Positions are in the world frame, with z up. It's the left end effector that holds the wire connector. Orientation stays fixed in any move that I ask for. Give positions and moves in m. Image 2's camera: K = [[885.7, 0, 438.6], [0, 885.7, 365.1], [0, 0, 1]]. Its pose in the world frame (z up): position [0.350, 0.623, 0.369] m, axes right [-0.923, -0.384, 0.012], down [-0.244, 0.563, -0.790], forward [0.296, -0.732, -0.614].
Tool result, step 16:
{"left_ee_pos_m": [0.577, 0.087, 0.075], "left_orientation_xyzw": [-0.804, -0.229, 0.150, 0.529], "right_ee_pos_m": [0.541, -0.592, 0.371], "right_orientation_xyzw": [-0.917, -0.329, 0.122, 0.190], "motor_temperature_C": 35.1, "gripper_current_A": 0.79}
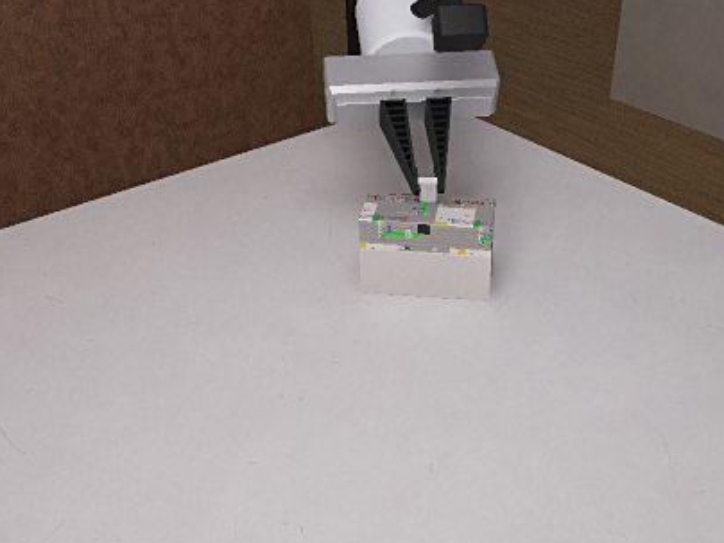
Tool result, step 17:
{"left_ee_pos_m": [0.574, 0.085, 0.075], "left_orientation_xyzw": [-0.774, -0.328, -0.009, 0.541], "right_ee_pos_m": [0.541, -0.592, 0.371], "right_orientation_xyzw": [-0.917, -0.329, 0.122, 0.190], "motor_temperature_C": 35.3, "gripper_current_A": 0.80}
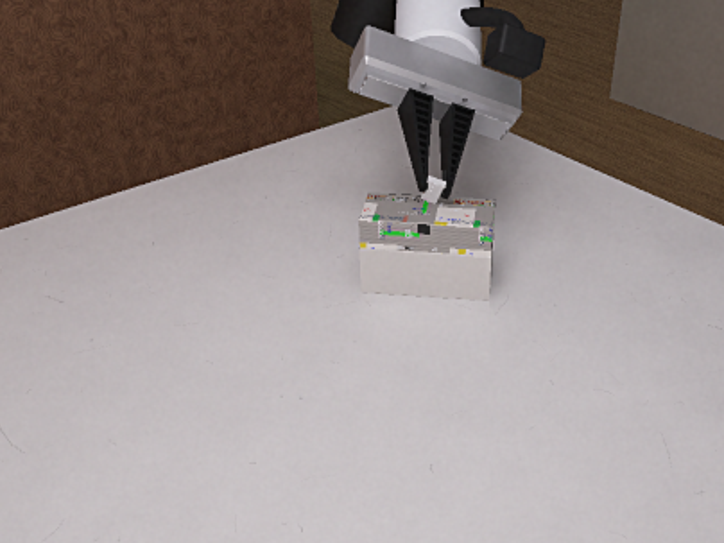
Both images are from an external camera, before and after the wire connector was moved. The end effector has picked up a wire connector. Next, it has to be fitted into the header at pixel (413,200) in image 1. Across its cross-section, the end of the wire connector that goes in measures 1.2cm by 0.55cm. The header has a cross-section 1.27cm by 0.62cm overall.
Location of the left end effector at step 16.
[0.577, 0.087, 0.075]
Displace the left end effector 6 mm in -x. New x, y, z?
[0.568, 0.085, 0.075]
